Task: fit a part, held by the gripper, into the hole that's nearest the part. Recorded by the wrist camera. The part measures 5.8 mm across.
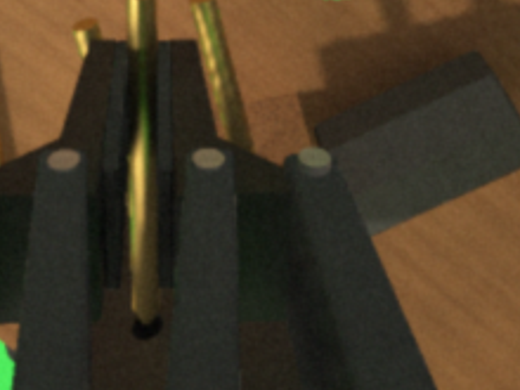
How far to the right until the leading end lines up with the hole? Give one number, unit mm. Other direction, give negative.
0
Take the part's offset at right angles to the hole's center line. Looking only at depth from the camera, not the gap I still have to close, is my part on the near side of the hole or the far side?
It's on the far side.
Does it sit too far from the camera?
Yes.
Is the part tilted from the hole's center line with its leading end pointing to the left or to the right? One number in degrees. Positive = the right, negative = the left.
-13.8
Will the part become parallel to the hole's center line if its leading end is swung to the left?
no
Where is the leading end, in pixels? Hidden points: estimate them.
[147, 319]
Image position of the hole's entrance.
[147, 326]
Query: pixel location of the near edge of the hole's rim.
[151, 338]
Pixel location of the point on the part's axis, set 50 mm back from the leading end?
[143, 96]
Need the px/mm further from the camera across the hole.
3.9
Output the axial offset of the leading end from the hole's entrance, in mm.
0 mm
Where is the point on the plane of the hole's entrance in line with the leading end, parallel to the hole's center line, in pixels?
[147, 321]
